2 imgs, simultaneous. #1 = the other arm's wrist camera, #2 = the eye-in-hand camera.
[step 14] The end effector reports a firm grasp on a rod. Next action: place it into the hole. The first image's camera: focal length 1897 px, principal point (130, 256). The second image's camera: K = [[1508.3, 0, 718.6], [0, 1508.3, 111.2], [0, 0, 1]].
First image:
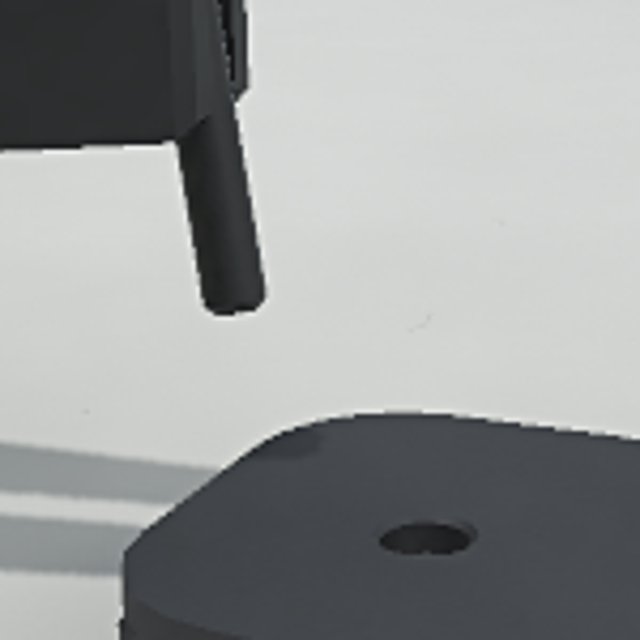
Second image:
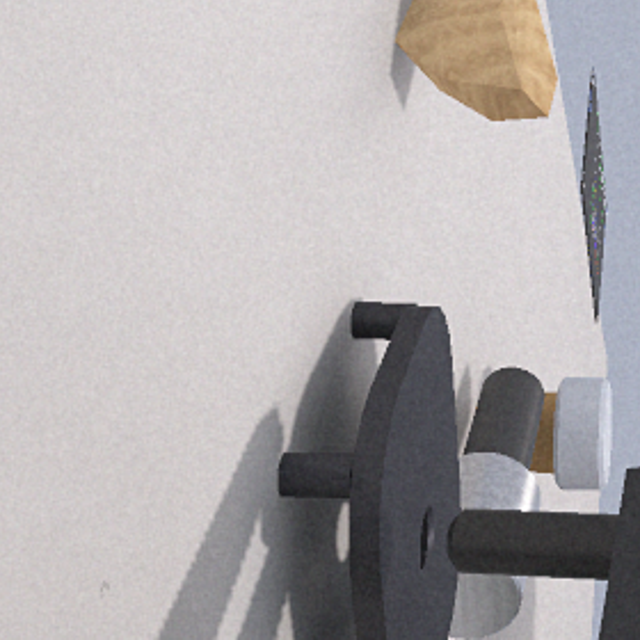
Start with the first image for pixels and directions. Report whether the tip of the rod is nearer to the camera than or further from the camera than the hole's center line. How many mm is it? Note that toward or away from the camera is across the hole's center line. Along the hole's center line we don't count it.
33.5 mm further
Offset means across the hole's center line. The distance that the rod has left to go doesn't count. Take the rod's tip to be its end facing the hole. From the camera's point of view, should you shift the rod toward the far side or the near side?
The near side
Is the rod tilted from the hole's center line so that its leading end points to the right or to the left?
Right
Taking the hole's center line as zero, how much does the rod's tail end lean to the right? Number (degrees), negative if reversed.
-7.2
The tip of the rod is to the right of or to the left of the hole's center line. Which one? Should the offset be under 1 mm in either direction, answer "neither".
Left
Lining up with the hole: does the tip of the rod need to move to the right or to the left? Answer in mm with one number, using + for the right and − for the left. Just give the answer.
16.4
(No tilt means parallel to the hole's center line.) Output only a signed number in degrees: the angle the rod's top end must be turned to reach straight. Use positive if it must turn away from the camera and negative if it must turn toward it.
-11.4
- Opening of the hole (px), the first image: (425, 534)
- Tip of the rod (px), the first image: (237, 312)
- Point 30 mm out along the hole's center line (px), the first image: (416, 188)
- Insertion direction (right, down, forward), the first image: [0.06, 0.96, 0.26]
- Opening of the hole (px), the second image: (427, 540)
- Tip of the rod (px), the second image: (454, 540)
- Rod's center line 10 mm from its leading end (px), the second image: (544, 544)
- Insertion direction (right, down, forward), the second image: [-1.00, -0.02, 0.01]
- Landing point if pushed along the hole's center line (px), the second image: (360, 538)
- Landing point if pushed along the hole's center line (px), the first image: (241, 405)
